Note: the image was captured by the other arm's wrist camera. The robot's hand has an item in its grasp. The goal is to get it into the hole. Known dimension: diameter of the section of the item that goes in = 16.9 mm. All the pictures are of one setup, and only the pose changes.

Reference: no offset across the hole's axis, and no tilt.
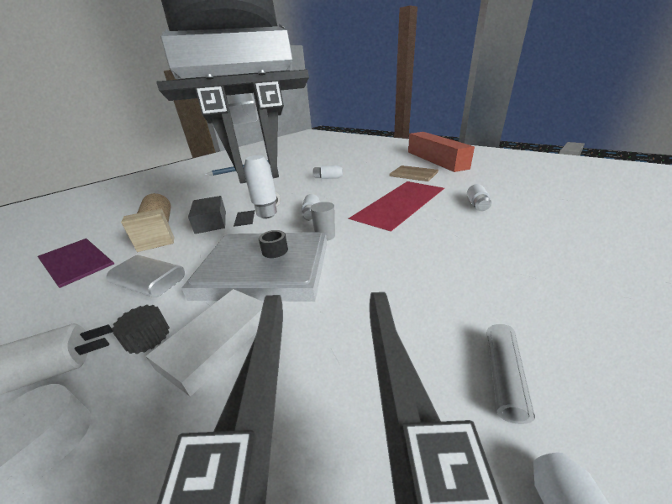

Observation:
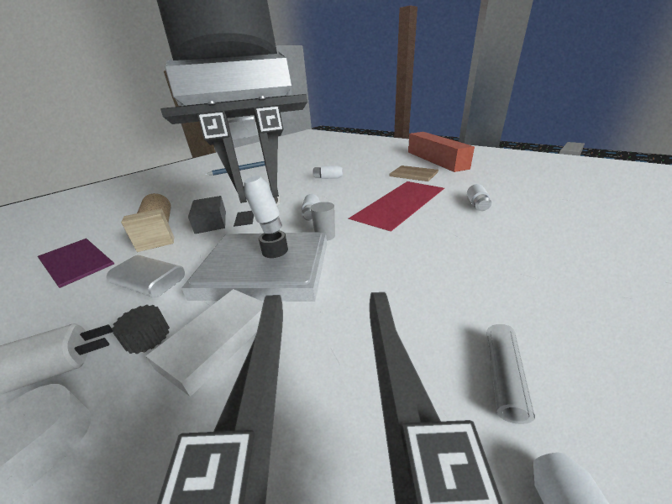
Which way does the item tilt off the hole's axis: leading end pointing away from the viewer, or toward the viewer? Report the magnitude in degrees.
0 deg

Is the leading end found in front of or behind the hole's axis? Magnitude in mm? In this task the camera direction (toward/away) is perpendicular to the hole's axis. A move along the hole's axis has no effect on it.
Behind, 0.3 mm
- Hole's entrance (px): (271, 236)
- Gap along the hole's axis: 4.8 mm

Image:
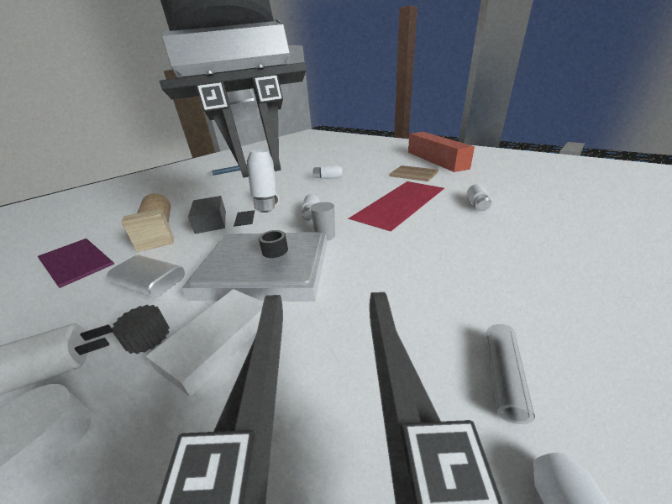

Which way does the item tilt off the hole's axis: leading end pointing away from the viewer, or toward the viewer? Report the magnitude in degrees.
Toward, 3 deg

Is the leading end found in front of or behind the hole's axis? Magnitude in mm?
Behind, 5.2 mm
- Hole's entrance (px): (271, 236)
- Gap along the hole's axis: 22.5 mm
